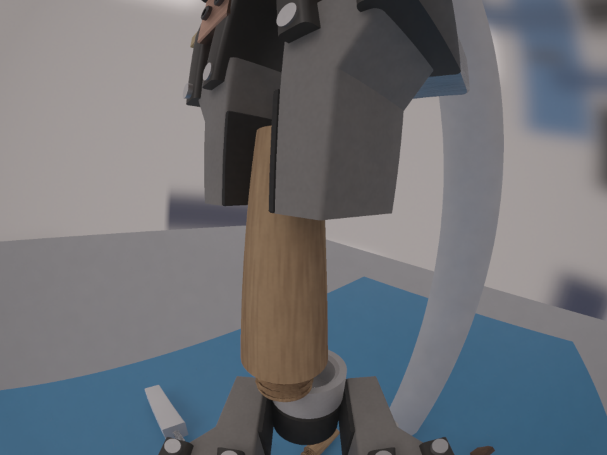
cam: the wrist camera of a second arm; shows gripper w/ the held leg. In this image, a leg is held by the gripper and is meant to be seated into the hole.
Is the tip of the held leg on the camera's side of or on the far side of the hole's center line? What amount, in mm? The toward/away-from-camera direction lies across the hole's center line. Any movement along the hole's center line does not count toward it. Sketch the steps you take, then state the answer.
Tip at (284, 383), hole at (308, 367)
Gap along the axis ≈ 0.1 mm
Pushed straight in, it lands at (284, 384)
Its miss has a component of 17.6 px towards the camera
Scale that way ≈ 2.19 px/mm
Offset = 17.6 / 2.19 = 8.0 mm
=> Camera's side, 8.0 mm
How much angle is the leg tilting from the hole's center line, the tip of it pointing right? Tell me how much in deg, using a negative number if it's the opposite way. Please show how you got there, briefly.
Tip at (284, 383)
30 mm back along its center line: (284, 286)
If it were straight, that would be at (284, 286)
The difference has a component of 0.0 px right
At about 4.41 px/mm, that's 0.0 / 4.41 = 0.0 mm
Its rear end leans asin(0.0 / 30) = 0° that way
=> 0
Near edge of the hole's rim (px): (309, 385)
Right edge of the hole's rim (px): (335, 367)
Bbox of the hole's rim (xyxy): [281, 351, 335, 385]
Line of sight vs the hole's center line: 50°
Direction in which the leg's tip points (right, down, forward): [-0.04, 0.99, 0.16]
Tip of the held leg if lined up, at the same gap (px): (308, 366)
